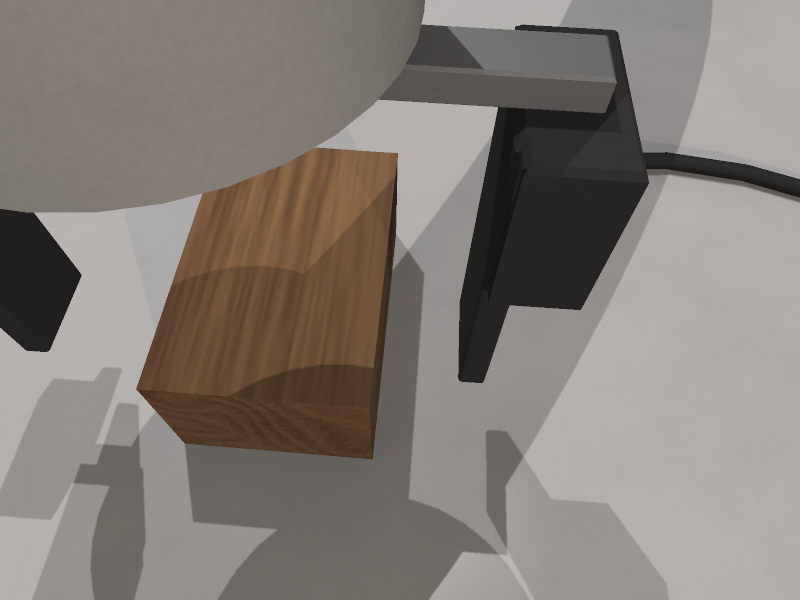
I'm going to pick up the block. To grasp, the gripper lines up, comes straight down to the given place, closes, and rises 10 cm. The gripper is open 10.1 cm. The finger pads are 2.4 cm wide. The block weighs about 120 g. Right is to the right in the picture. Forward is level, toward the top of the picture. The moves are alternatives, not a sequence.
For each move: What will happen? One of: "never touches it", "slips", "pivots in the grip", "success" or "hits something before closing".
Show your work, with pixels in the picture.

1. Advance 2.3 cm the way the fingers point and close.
Open fingertips: (104, 354) and (450, 378)
Their height above the table: 1.7 cm
Way in: clear.
The fingers overlap it by 2.4 cm from their tips.
Width at the pads: 5.6 cm
Once gripped, the pads press on it head-on.
Weight: about 120 g
Center of mass: (293, 294), 2.2 cm horizontally from the middle of where it's gripped
The pads can hold that.
Answer: success

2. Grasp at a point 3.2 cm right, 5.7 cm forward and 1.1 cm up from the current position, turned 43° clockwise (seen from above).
Open fingertips: (282, 61) and (519, 243)
Their height above the table: 5.0 cm
Way in: clear.
Between the pads: nothing. They close 1.0 cm short of it.
Answer: never touches it
